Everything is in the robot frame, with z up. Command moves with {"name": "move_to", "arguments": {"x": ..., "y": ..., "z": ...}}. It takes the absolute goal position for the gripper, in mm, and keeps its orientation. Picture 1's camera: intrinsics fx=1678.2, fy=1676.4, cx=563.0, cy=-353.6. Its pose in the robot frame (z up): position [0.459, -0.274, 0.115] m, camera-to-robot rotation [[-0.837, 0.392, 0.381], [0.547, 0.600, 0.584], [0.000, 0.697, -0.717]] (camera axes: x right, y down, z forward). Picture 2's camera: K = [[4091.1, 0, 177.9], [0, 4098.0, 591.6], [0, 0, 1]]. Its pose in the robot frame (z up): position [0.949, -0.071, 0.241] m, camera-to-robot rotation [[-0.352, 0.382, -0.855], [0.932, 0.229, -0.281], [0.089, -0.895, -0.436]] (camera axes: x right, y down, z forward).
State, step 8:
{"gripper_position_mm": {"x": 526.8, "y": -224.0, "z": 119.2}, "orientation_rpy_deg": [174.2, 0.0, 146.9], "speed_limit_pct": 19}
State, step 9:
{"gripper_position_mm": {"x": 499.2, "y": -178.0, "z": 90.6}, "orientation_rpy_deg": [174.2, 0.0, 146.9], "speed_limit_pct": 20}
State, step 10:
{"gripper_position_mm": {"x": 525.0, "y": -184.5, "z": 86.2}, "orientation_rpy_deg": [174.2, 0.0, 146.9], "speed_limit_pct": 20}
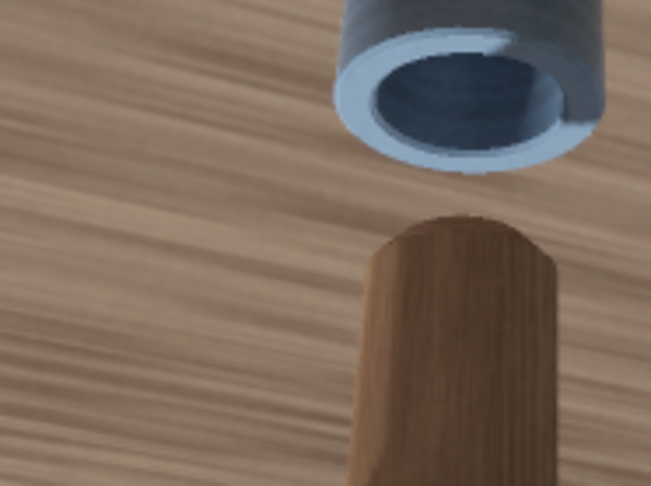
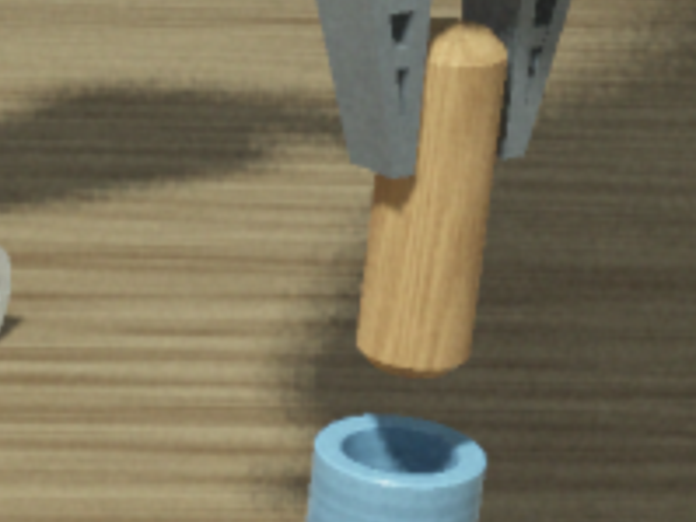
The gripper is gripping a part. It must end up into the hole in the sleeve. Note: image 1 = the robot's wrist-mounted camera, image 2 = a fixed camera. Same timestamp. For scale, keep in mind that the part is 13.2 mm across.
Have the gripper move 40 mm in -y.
{"name": "move_to", "arguments": {"x": 525.0, "y": -224.5, "z": 86.2}}
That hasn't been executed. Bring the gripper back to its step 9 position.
{"name": "move_to", "arguments": {"x": 499.2, "y": -178.0, "z": 90.6}}
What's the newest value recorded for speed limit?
20%
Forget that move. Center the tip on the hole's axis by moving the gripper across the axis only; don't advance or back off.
{"name": "move_to", "arguments": {"x": 525.0, "y": -184.5, "z": 86.2}}
